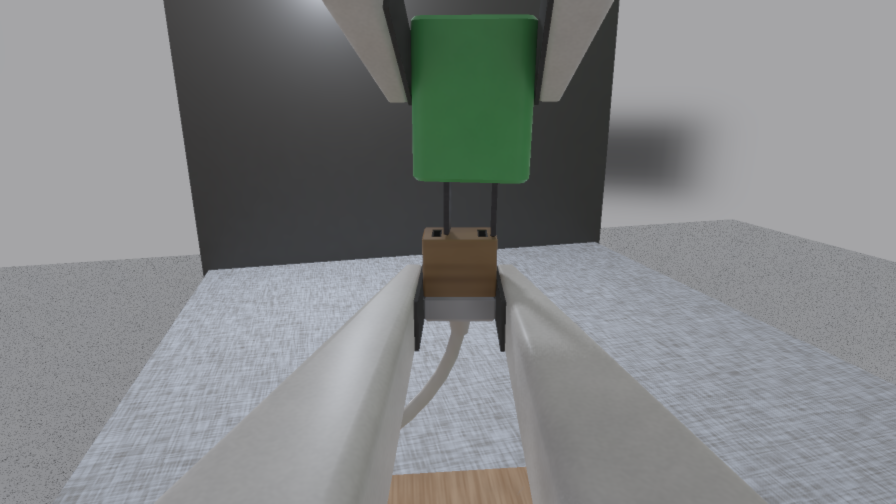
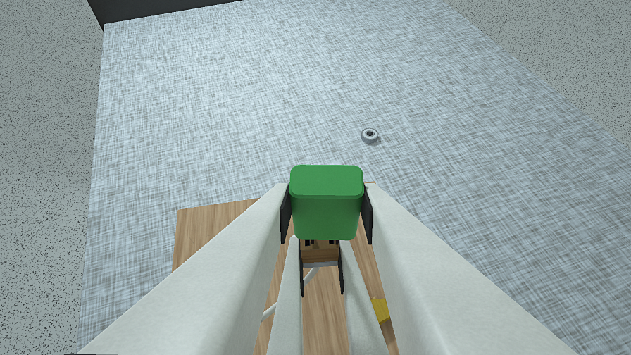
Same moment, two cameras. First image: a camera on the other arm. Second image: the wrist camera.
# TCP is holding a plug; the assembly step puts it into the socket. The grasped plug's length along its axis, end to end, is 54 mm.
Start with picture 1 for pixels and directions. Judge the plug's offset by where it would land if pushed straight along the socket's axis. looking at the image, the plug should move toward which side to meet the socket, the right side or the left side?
the left side
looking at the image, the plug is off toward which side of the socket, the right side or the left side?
the right side
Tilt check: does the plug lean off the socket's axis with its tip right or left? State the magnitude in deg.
Left, 0.8 degrees
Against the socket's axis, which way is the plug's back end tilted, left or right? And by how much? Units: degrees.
Right, 0.8 degrees
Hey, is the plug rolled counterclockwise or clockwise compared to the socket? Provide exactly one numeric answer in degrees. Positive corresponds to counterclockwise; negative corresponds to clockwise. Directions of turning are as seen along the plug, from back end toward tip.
-4.4
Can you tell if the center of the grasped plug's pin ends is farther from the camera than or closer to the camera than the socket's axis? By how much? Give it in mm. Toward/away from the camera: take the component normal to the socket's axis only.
Closer, 1 mm
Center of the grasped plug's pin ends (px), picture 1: (470, 233)
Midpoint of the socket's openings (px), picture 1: (459, 233)
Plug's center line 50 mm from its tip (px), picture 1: (474, 37)
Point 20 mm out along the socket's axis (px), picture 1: (459, 161)
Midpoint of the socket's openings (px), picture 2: (319, 238)
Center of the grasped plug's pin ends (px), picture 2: (324, 239)
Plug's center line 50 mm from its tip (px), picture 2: (326, 185)
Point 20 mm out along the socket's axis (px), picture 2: (318, 220)
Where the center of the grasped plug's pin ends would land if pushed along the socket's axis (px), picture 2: (324, 239)
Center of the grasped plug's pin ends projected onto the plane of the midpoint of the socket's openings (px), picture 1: (470, 233)
